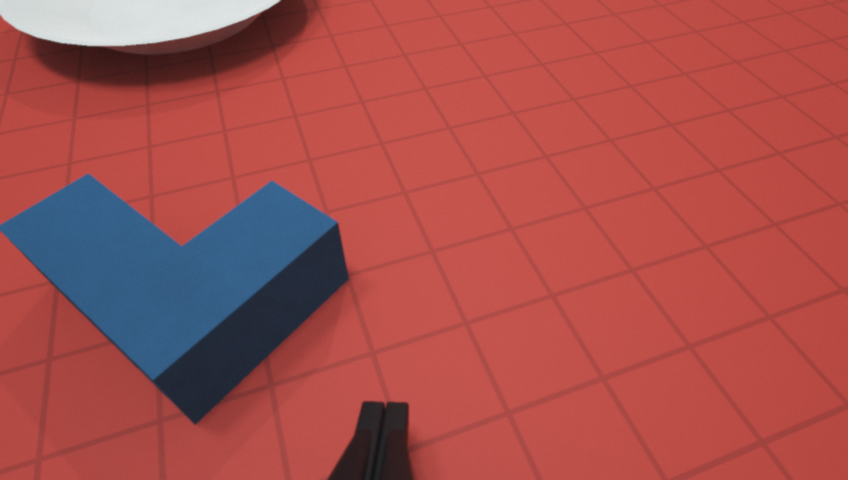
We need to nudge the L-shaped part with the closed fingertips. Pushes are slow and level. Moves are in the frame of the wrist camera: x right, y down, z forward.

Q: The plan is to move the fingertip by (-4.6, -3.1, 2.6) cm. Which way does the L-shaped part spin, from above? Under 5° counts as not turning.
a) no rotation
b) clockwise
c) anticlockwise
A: c
